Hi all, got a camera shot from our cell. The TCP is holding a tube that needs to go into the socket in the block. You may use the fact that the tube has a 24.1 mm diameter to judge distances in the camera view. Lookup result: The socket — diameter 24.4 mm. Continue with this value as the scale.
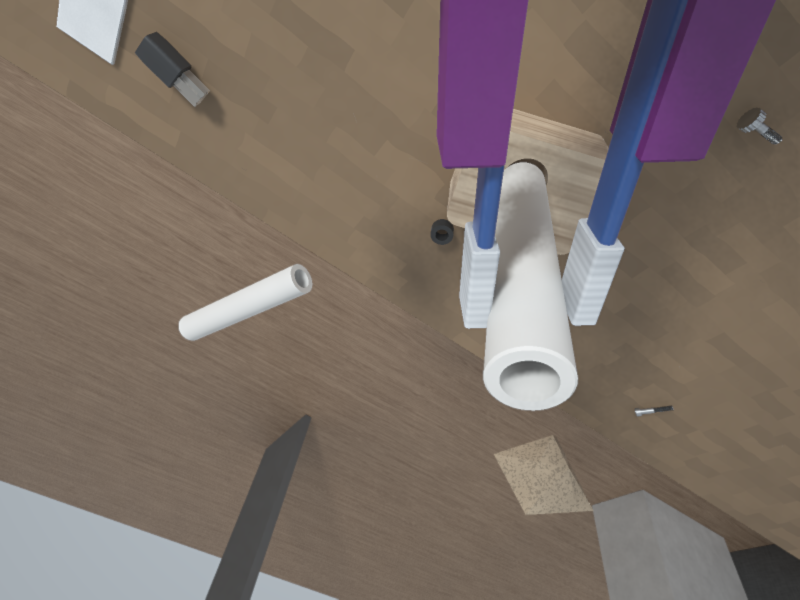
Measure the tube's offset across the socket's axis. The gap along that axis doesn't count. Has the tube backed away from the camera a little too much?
No

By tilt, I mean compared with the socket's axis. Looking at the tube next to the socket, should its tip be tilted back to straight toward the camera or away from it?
Its tip should be tilted back toward the camera.

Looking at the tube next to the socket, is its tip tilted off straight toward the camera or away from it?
Its tip is tilted off away from the camera.

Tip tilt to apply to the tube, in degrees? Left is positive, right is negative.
+2°

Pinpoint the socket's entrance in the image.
[524, 180]

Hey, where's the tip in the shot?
[520, 185]

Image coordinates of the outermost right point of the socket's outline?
[548, 174]

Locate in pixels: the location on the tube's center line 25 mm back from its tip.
[521, 205]

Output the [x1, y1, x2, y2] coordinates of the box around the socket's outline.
[501, 158, 548, 200]

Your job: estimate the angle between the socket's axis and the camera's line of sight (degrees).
27

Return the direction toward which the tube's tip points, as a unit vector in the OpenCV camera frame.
[0.20, -0.59, 0.78]

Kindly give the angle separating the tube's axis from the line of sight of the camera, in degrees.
22

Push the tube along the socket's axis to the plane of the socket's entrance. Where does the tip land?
[519, 176]
